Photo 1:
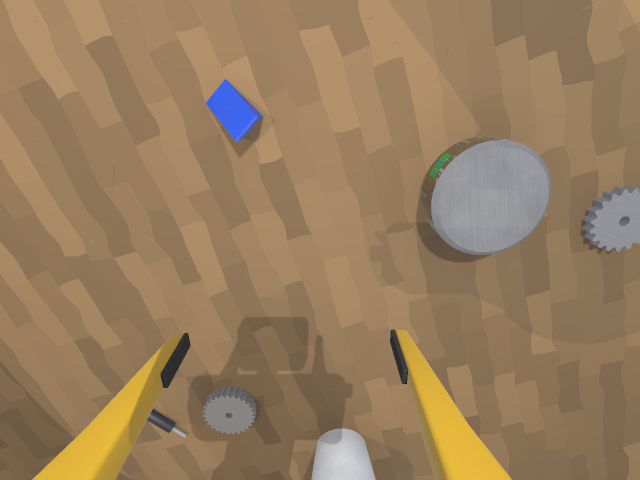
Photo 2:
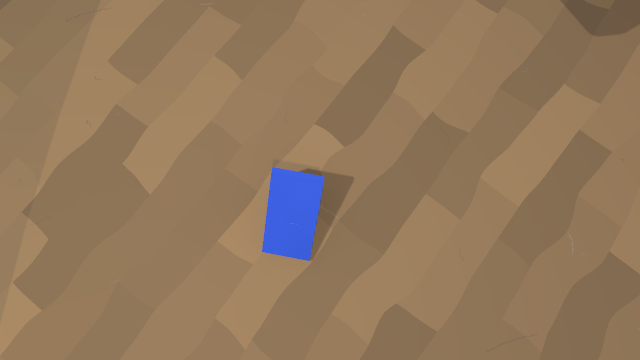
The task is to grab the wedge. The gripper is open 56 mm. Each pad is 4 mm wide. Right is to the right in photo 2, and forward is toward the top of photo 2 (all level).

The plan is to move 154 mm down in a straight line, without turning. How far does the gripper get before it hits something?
All the way
